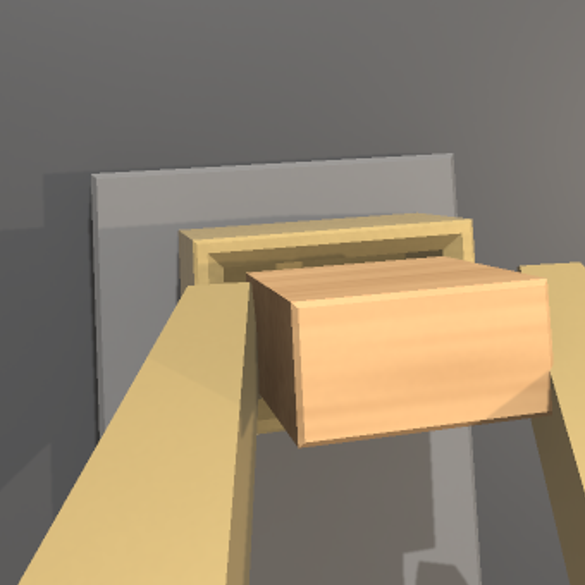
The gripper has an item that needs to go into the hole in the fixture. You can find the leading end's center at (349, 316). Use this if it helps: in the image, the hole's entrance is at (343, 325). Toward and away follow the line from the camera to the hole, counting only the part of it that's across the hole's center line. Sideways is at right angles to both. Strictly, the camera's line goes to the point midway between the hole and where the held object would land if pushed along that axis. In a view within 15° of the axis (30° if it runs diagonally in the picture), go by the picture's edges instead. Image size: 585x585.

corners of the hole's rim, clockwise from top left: (225, 269), (448, 250), (456, 379), (231, 406)
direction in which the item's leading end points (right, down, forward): [-0.24, 0.11, 0.96]
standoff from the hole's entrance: 0.3 mm
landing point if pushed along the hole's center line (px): (348, 316)
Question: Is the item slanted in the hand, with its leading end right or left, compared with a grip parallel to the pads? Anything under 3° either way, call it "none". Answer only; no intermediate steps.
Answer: left
